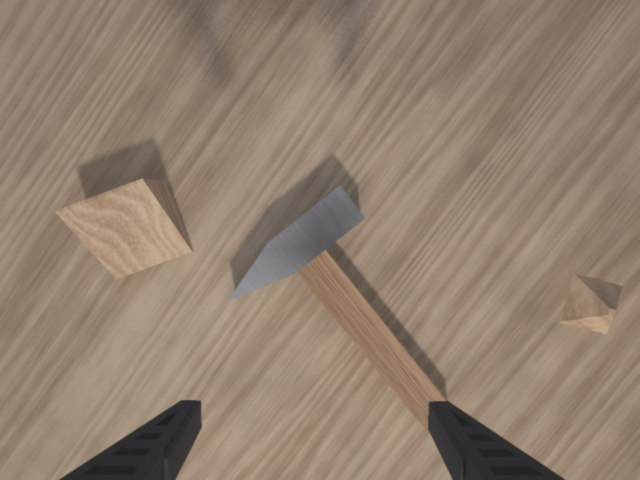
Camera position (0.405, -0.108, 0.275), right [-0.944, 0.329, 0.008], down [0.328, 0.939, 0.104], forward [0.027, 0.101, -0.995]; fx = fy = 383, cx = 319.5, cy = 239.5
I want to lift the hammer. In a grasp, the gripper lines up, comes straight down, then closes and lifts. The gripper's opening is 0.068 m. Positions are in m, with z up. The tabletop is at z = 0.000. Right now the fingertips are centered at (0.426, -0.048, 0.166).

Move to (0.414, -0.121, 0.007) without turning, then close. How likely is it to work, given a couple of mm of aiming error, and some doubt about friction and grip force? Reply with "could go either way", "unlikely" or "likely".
unlikely

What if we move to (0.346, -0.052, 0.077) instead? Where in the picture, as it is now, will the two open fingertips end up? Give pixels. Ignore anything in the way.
(393, 264) and (523, 265)

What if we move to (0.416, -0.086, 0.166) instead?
(187, 283) and (421, 285)
